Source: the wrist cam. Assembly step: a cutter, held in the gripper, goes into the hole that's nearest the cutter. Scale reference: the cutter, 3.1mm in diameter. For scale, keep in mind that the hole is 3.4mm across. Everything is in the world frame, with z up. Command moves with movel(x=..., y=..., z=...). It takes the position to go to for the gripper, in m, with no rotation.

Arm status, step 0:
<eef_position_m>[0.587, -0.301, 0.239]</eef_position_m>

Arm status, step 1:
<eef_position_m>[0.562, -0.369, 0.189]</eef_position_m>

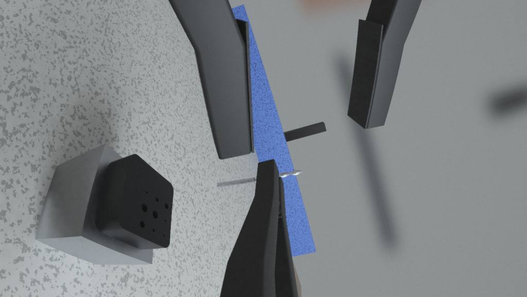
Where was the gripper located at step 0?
[0.587, -0.301, 0.239]
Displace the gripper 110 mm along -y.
movel(x=0.562, y=-0.479, z=0.189)
